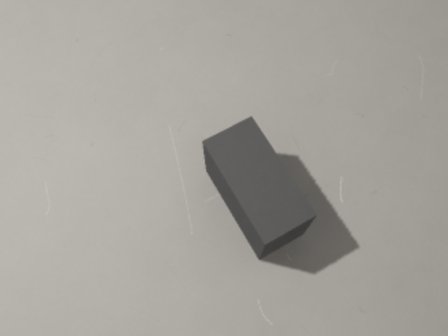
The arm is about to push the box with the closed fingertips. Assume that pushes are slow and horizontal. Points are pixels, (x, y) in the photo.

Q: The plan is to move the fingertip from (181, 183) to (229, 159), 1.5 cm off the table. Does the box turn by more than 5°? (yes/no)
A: yes
